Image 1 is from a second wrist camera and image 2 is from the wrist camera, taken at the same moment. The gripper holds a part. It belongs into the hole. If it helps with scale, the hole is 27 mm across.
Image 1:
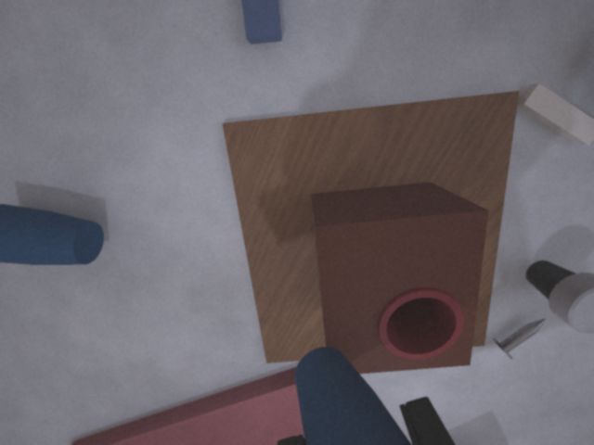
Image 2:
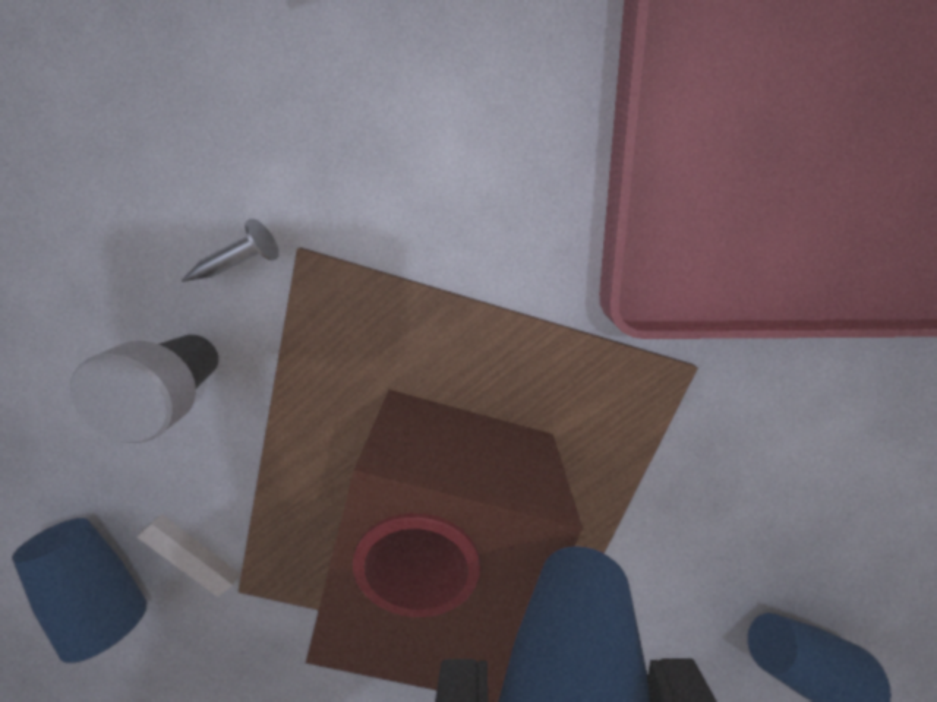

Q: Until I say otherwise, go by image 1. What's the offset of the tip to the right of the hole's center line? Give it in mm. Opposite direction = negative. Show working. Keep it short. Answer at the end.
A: Tip at [320, 370], hole at [421, 327]
Gap along the axis ≈ 4.3 mm
Pushed straight in, it lands at [320, 361]
Its miss has a component of 106.8 px to the left
Scale that way ≈ 2.53 px/mm
Offset = 106.8 / 2.53 = 42.2 mm
Final answer: -42.2
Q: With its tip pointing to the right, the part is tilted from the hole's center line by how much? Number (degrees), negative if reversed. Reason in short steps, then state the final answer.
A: Tip at [320, 370]
20 mm back along its center line: [341, 414]
If it were straight, that would be at [324, 421]
The difference has a component of 17.2 px to the right
At about 3.02 px/mm, that's 17.2 / 3.02 = 5.7 mm
Its back end leans asin(5.7 / 20) = 17° that way, so its tip points to the left
Final answer: -17
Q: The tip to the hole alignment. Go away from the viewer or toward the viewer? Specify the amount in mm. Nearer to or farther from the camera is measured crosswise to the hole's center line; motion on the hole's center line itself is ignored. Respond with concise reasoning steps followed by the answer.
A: Image 1: tip at [320, 370], hole at [421, 327]
Image 2: tip at [584, 582], hole at [416, 570]
Let g be the gap along the axis, d the offset away from image 1's camera, and s the offset to the right in image 1
s ≈ -42.2 mm
In image 1 it looks -1.0 mm out along the axis: 0.7 g + 0.69 d + 0.17 s = -1.0
In image 2 it looks -2.1 mm out along the axis: 0.72 g - 0.69 d + 0.05 s = -2.1
Solving: g = 4.4 mm, d = 4.5 mm
Final answer: 4.5 mm toward
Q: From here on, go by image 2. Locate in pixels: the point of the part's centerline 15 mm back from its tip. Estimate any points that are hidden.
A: [580, 635]
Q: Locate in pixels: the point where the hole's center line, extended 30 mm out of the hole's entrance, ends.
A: [397, 693]
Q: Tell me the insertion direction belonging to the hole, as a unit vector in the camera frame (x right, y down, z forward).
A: [0.00, -0.33, 0.94]
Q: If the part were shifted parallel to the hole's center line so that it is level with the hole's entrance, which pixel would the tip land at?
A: [580, 568]
